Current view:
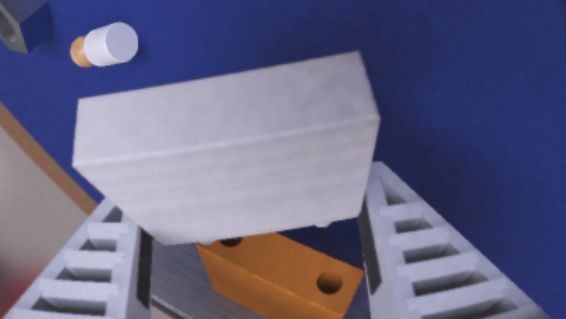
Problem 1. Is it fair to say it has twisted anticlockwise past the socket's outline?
Yes
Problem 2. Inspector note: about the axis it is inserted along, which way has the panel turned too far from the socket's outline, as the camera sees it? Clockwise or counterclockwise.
counterclockwise
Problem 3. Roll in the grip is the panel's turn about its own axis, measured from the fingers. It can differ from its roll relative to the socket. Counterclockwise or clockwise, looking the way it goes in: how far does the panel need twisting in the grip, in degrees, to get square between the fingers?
clockwise, 3 degrees
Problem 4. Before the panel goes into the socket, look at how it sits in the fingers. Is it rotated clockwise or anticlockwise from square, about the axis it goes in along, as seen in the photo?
It's rotated anticlockwise from square.
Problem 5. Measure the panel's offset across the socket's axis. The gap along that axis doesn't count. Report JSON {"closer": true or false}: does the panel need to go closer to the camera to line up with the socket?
{"closer": true}
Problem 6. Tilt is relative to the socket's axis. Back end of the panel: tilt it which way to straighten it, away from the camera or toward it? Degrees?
Away from the camera, 9°
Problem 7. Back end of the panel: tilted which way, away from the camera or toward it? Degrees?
Toward the camera, 9°
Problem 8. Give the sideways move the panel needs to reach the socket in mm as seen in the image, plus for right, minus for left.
+3.0 mm
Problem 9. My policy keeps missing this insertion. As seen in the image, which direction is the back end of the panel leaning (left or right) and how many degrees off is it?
Left, 5 degrees
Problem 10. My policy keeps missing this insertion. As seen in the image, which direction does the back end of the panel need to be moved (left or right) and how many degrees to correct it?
Right, 5 degrees
